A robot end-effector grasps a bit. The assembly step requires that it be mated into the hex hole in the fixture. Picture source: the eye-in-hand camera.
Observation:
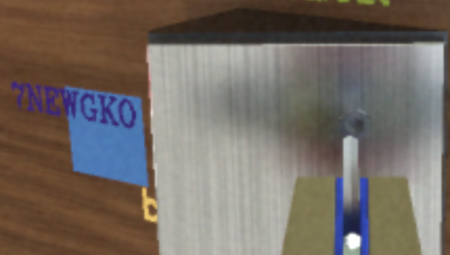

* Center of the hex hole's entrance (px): [354, 125]
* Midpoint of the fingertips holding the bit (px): [351, 217]
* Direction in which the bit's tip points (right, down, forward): [-0.01, -0.42, 0.91]
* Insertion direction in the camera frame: [0.00, -0.23, 0.97]
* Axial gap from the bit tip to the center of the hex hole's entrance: 11.5 mm
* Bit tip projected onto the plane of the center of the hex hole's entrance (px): [350, 125]
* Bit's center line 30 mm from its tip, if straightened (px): [349, 195]
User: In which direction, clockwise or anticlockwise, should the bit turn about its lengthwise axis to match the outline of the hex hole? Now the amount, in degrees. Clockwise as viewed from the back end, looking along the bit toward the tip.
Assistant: Can't tell exactly from this view: somewhere between 9.0° clockwise and 24.0° anticlockwise. I'd look again from closer, or from another side.
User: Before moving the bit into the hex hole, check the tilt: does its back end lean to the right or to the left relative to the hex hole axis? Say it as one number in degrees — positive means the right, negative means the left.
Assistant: +0.8
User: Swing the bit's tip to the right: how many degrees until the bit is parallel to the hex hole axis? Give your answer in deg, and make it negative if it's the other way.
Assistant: +0.8
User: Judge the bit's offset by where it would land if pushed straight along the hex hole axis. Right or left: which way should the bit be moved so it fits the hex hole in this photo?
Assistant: right
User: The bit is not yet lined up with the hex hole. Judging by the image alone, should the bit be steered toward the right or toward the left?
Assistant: Toward the right
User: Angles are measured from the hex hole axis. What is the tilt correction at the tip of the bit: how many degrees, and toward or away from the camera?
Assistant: 11.7° away from the camera
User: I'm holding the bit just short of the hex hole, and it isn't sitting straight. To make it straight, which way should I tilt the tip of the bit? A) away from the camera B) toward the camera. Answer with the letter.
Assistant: A
